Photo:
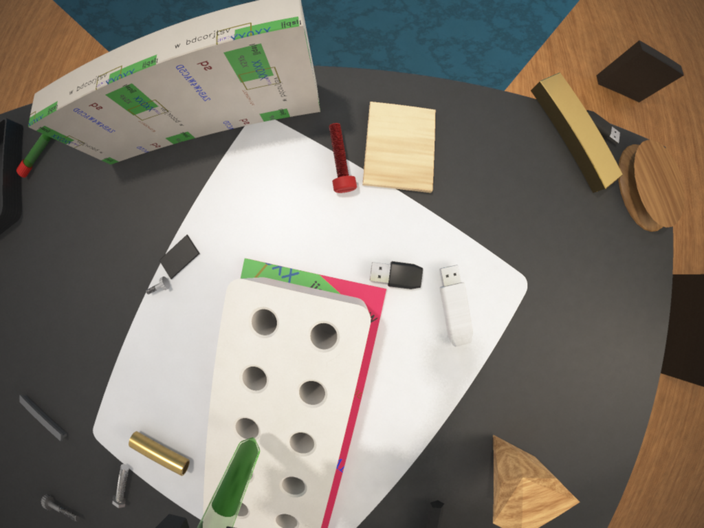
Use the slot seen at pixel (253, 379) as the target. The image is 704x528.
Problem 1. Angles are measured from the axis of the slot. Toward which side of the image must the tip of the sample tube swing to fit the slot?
Right

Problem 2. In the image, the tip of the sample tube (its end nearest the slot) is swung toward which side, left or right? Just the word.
left

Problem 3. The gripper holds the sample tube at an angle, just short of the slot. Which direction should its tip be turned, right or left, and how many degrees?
Right, 4 degrees

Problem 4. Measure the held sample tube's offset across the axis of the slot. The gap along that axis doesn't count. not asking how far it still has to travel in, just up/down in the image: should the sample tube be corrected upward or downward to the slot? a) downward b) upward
b

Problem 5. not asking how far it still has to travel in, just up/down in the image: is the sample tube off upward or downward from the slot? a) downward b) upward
a

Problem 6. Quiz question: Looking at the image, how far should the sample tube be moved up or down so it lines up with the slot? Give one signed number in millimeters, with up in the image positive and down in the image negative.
+31 mm
